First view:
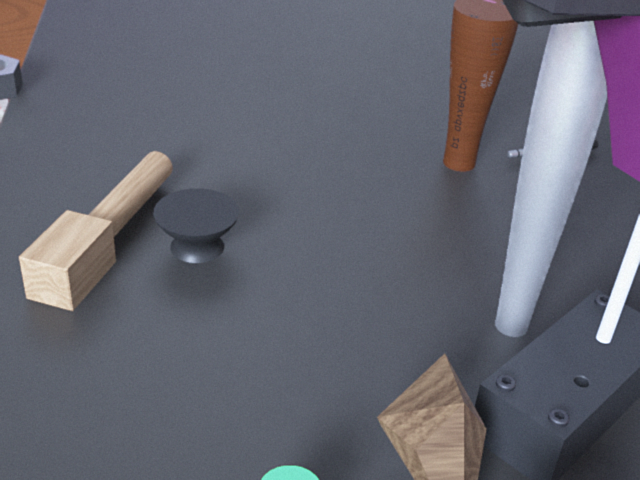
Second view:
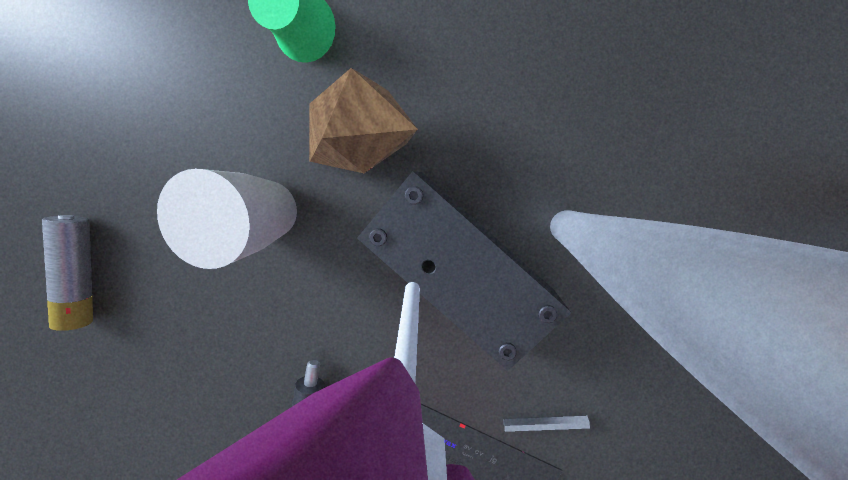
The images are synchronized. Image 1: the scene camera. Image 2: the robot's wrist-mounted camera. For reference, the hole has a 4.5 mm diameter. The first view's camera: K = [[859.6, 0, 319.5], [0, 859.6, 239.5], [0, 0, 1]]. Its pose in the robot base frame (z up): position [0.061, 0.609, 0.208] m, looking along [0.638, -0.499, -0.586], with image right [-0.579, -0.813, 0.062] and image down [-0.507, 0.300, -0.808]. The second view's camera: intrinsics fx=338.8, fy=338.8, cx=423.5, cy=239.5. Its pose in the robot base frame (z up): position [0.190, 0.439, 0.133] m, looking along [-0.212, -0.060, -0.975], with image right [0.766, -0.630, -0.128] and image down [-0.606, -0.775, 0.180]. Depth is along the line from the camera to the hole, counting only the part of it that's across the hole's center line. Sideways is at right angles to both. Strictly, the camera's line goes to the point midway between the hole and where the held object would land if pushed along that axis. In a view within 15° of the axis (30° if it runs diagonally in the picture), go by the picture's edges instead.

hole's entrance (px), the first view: (581, 381)
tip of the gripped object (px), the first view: (603, 338)
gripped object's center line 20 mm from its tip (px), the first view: (624, 281)
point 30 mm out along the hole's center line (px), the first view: (606, 307)
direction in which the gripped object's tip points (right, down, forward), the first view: [-0.13, 0.87, 0.48]
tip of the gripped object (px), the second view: (412, 288)
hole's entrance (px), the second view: (428, 267)
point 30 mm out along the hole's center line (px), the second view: (414, 297)
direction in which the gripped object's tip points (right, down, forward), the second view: [0.01, -0.24, 0.97]
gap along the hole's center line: 19.9 mm
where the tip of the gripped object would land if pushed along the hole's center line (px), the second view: (422, 270)
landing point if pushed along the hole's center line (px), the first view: (586, 386)

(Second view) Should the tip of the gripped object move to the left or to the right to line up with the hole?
right

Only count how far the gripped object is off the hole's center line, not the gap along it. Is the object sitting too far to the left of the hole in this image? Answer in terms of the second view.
Yes

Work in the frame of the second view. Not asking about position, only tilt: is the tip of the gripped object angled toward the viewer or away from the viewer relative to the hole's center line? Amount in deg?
0°

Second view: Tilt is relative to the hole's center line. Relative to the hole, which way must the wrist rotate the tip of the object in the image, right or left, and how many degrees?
Right, 8 degrees

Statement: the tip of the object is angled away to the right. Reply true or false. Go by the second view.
false

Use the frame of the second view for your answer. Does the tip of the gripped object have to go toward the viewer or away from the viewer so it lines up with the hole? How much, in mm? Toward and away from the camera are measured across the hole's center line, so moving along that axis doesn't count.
2.0 mm toward

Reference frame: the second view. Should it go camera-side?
Yes.

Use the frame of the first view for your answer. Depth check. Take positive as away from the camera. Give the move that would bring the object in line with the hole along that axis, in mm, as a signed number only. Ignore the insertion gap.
+1.6

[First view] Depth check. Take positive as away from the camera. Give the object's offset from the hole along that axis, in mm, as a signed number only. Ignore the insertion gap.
-1.6
